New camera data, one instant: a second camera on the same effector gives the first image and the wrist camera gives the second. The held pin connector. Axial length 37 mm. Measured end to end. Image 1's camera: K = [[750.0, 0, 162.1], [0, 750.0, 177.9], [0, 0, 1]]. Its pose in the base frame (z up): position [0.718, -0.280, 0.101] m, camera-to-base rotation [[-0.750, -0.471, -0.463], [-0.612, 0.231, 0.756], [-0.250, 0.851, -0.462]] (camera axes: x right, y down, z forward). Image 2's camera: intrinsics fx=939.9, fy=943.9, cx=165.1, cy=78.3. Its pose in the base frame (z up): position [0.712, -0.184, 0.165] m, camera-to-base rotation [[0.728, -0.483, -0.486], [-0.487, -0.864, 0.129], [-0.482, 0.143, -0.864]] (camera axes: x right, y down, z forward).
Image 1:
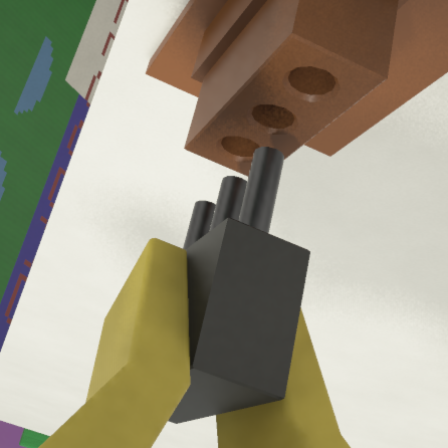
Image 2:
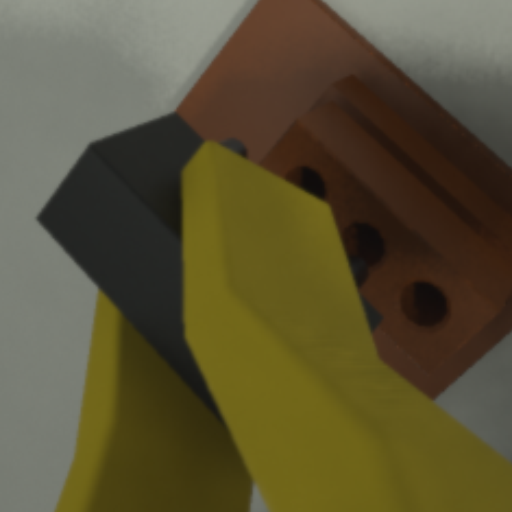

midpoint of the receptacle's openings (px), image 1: (272, 119)
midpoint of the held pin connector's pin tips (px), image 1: (235, 183)
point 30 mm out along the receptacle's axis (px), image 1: (234, 291)
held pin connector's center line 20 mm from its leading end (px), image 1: (209, 292)
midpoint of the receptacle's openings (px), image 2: (360, 246)
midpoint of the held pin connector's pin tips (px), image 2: (291, 210)
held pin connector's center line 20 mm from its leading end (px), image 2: (233, 252)
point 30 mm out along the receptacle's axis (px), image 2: (286, 319)
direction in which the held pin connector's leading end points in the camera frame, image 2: [0.48, -0.14, 0.86]
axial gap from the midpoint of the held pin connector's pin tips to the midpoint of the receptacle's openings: 7 mm
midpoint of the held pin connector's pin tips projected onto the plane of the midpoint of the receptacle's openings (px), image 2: (309, 197)
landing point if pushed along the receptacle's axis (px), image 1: (244, 146)
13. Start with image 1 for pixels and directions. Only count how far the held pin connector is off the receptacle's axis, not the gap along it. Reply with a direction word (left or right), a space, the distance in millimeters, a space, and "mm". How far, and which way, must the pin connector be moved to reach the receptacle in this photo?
right 4 mm
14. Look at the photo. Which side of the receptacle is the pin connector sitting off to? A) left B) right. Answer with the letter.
A
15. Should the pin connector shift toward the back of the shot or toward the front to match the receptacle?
Toward the front
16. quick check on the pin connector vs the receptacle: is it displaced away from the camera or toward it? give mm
away from the camera, 10 mm
